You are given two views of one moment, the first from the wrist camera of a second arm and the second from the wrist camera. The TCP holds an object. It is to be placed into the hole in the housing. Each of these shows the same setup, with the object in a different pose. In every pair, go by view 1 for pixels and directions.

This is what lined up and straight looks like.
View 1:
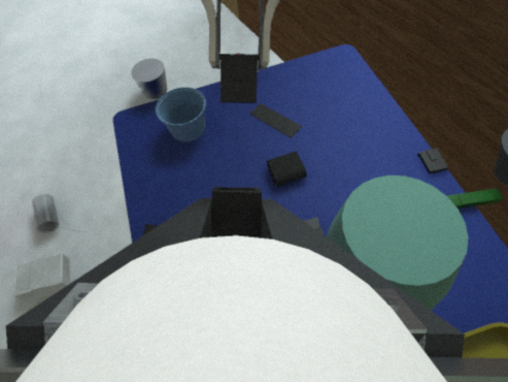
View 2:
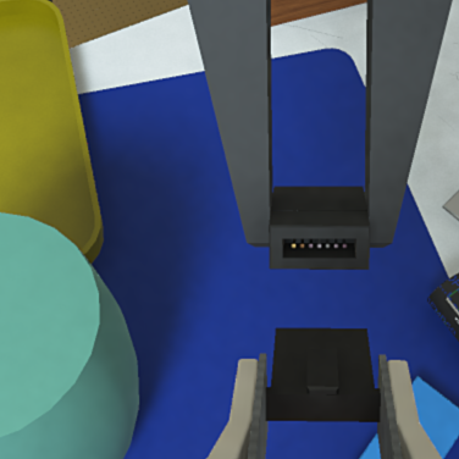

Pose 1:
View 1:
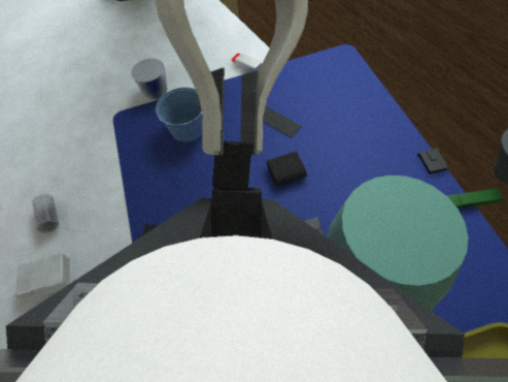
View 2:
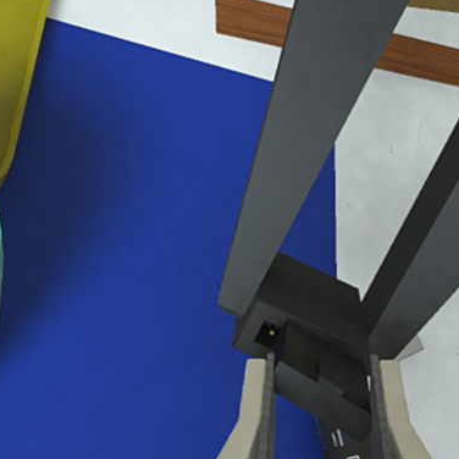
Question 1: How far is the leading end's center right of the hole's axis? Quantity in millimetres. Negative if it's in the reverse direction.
-3.2
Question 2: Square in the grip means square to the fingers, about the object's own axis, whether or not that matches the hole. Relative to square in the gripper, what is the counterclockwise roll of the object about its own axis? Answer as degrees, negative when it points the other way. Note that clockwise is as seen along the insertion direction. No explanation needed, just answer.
-31
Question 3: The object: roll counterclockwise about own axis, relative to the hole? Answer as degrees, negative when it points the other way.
-4
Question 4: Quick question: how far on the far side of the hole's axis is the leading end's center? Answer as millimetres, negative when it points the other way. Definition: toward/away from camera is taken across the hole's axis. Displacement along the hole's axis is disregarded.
-2.0
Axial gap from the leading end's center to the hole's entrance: 1.0 mm

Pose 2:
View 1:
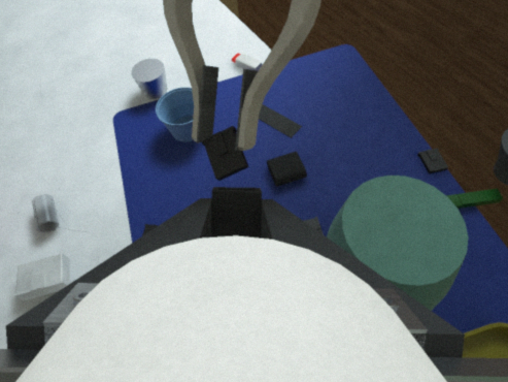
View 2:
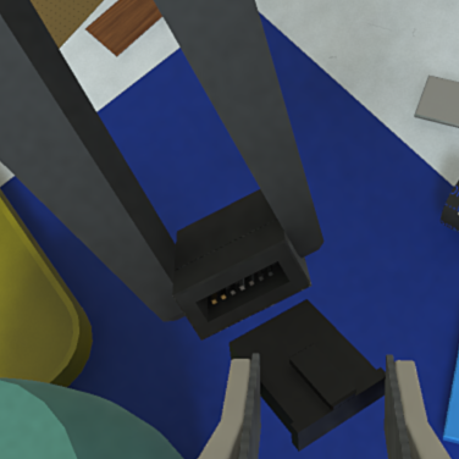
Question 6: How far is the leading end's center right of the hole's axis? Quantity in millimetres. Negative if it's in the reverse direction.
-2.2
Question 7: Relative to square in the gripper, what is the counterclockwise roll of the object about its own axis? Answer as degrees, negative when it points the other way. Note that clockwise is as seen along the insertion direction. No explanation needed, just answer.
1
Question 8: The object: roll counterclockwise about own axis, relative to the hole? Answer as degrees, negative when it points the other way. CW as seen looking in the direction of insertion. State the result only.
-18
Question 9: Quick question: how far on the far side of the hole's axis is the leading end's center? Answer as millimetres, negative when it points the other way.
5.2
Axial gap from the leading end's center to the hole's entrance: 6.9 mm

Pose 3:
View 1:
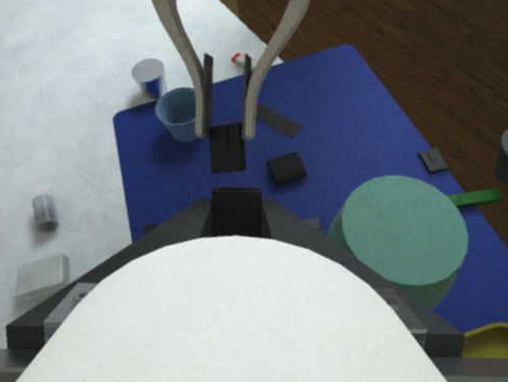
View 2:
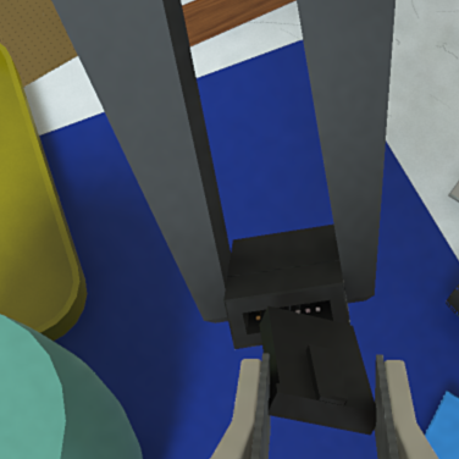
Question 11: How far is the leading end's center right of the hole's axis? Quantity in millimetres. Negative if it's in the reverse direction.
-4.0
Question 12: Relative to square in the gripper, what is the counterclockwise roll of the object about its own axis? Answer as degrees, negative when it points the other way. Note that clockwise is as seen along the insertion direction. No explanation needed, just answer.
-22
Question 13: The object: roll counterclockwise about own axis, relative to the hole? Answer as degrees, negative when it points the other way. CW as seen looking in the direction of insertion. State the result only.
-30
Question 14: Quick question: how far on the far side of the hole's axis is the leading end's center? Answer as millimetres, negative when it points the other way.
-3.1
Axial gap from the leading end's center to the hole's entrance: 8.7 mm

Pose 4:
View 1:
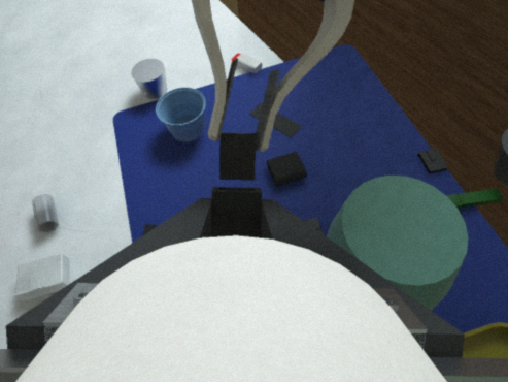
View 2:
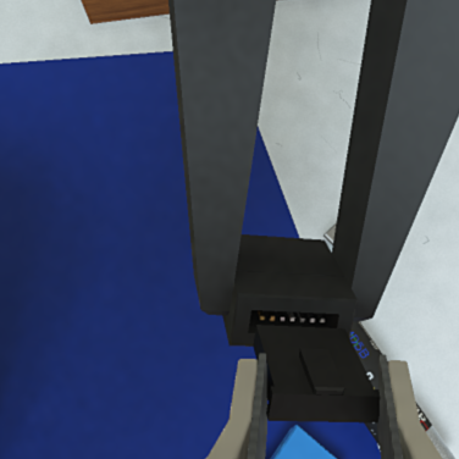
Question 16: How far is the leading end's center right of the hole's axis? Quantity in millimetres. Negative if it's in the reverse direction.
0.0
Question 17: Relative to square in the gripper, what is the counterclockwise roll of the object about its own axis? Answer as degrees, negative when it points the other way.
-9
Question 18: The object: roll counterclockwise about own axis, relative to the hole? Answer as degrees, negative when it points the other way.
0
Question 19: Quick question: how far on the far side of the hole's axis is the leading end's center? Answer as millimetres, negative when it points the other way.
0.0
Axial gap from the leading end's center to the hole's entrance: 4.9 mm
